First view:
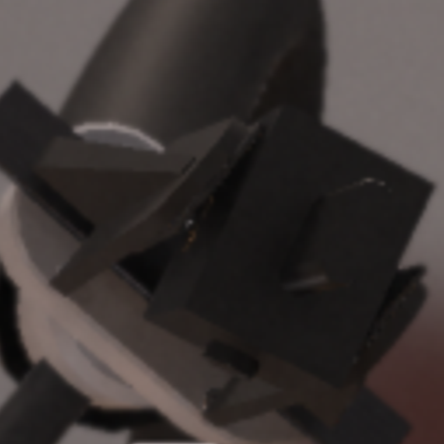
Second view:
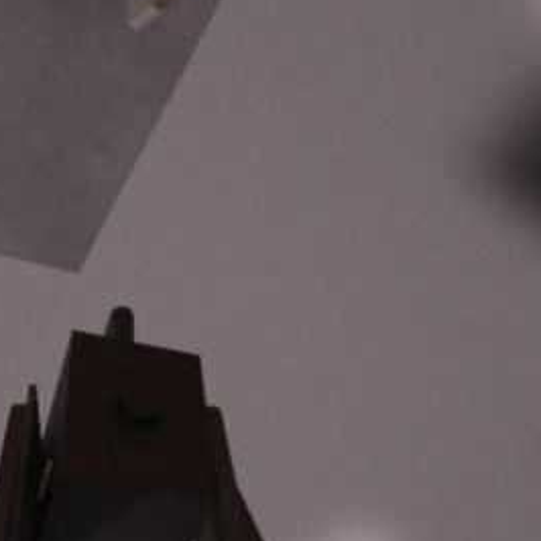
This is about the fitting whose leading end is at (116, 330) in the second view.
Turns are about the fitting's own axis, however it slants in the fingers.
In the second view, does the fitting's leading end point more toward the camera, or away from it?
Away
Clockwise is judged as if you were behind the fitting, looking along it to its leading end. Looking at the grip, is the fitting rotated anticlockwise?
No
